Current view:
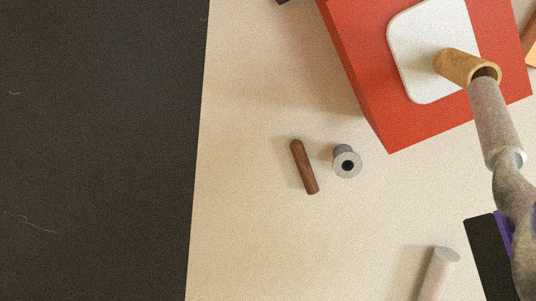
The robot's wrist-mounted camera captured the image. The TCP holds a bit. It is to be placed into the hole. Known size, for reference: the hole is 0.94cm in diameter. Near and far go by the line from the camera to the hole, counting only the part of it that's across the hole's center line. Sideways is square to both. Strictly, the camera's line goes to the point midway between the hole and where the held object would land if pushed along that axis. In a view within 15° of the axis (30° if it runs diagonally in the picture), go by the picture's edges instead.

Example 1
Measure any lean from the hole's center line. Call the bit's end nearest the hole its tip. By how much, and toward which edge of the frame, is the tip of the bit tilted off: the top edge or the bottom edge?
17° toward the top edge
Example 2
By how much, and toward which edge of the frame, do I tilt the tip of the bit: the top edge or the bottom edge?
17° toward the bottom edge
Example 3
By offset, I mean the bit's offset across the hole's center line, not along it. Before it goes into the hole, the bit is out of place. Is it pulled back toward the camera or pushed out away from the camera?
Pulled back
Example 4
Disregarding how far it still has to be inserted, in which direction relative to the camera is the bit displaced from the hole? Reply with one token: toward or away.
toward
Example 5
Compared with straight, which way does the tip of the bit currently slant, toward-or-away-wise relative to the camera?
Away from the camera
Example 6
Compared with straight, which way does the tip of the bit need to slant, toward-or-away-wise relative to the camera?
Toward the camera
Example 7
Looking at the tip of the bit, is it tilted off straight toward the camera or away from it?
Away
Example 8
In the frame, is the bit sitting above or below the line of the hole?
Below
